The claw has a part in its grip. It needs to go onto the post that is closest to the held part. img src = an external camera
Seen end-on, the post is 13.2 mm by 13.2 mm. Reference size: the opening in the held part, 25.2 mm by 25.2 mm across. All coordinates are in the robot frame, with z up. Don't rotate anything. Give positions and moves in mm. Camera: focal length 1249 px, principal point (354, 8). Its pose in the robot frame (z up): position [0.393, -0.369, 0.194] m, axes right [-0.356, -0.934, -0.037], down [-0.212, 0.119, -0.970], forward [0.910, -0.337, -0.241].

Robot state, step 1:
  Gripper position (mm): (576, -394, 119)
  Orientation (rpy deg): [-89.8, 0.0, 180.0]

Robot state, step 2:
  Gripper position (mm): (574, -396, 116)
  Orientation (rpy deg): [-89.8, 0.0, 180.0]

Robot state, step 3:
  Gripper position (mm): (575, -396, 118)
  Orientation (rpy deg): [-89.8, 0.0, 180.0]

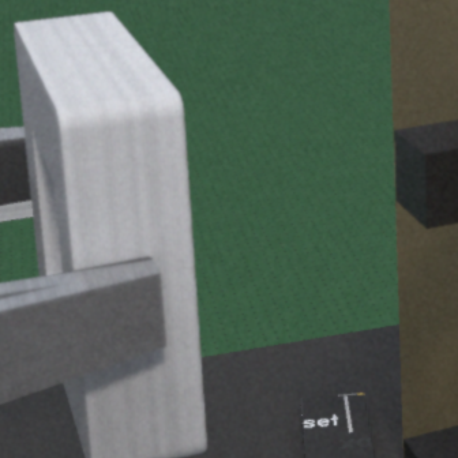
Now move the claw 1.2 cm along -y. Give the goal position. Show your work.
Now at (575, -396, 118)
Move by (0, -12, 0)
x: 575 + 0 = 575
y: -396 - 12 = -408
z: 118 + 0 = 118
Final answer: (575, -408, 118)
